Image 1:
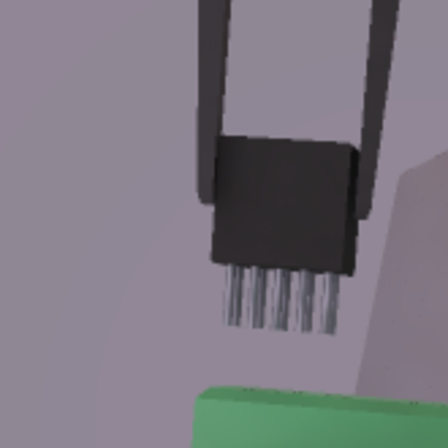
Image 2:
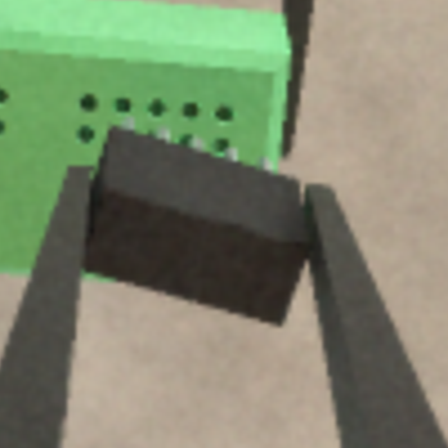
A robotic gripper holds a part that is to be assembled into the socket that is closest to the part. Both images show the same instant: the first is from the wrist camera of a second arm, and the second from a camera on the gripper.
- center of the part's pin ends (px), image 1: (279, 330)
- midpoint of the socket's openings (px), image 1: (300, 393)
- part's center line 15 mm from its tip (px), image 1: (287, 222)
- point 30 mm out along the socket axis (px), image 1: (316, 178)
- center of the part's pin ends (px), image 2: (191, 159)
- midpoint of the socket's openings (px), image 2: (155, 125)
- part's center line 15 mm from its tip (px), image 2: (193, 213)
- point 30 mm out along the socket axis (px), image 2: (152, 243)
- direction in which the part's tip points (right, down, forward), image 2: [-0.04, -0.30, 0.95]
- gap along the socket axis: 8.6 mm
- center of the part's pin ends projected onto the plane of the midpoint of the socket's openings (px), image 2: (190, 129)
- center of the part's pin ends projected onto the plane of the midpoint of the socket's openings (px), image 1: (274, 391)

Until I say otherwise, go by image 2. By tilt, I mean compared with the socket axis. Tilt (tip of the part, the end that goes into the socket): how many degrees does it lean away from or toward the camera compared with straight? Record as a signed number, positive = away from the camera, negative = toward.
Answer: 2°

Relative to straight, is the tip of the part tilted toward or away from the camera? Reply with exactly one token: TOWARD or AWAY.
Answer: AWAY

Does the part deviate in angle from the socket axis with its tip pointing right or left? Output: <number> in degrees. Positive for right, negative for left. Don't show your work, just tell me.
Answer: 0

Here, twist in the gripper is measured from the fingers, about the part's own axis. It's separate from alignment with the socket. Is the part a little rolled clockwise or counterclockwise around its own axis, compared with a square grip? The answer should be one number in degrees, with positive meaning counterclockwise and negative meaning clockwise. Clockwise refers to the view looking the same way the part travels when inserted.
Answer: -12

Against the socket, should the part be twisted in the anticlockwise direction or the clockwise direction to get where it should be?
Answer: anticlockwise

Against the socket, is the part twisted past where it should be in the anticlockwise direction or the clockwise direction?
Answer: clockwise

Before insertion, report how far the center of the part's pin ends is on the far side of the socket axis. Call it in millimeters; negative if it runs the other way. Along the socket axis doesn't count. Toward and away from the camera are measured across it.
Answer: 0.5
